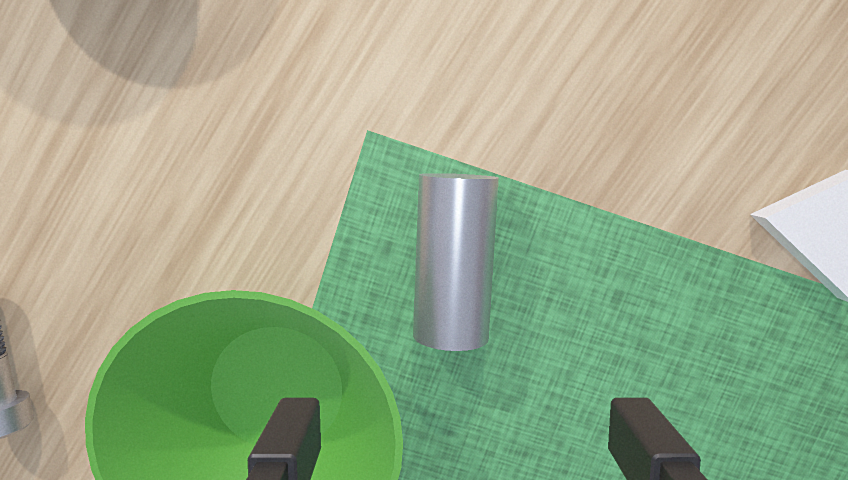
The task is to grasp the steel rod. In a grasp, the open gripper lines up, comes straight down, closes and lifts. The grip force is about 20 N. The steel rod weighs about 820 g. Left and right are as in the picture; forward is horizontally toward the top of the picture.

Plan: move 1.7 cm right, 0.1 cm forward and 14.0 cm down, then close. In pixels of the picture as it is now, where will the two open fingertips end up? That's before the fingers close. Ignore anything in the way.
(406, 282) and (551, 282)

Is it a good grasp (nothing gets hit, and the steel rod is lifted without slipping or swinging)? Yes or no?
No
